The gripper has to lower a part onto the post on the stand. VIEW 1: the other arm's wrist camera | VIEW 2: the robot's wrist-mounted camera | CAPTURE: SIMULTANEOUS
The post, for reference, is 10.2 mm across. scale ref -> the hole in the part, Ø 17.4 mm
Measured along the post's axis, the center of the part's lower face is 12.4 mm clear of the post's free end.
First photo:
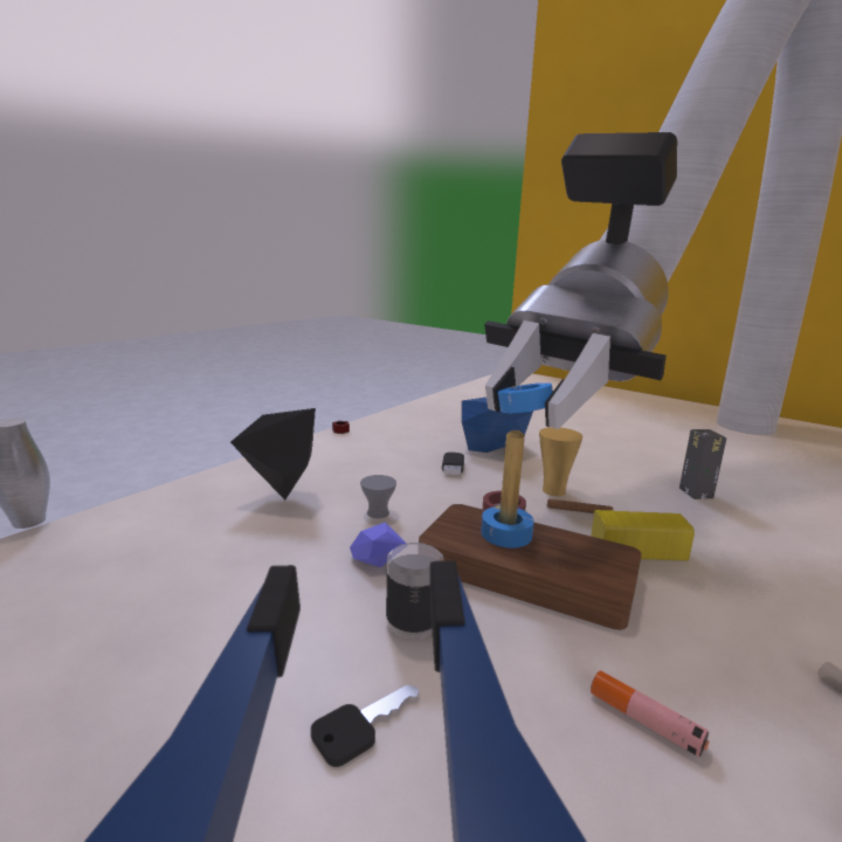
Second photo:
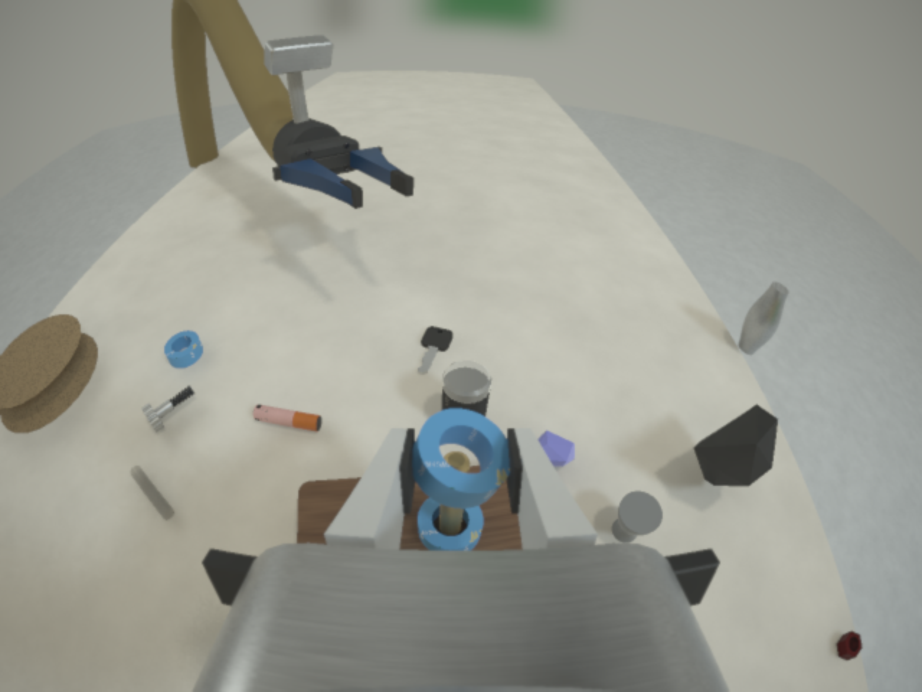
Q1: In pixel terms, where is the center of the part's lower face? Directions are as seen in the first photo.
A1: (527, 407)
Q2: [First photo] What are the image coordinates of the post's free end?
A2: (516, 431)
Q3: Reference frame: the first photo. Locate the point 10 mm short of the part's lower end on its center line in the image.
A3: (525, 390)
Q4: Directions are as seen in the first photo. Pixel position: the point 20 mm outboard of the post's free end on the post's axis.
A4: (519, 397)
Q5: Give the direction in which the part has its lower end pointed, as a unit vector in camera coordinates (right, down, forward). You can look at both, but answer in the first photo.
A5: [0.17, 0.97, 0.15]
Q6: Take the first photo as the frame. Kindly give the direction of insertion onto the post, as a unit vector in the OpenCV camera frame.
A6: [-0.03, 0.95, 0.31]
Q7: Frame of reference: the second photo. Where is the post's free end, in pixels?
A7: (456, 459)
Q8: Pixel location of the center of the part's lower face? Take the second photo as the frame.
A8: (455, 466)
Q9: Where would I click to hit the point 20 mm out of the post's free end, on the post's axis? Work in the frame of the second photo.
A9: (459, 427)
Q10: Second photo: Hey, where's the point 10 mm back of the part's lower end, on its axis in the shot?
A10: (465, 451)
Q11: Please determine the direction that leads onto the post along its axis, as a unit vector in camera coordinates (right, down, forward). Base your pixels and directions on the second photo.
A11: [-0.06, 0.72, 0.69]
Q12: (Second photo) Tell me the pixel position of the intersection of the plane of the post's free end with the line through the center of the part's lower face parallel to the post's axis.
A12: (453, 484)
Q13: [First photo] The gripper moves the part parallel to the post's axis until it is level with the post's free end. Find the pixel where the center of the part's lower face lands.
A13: (525, 427)
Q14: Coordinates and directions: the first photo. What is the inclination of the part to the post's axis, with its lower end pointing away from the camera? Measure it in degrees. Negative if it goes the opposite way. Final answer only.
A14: -7
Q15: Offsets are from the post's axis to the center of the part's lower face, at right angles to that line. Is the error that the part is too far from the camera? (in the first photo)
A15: Yes
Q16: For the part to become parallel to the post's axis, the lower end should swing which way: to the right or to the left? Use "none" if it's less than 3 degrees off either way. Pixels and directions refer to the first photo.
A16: left
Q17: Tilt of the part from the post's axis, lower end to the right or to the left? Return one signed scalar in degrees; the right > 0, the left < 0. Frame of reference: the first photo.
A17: 13
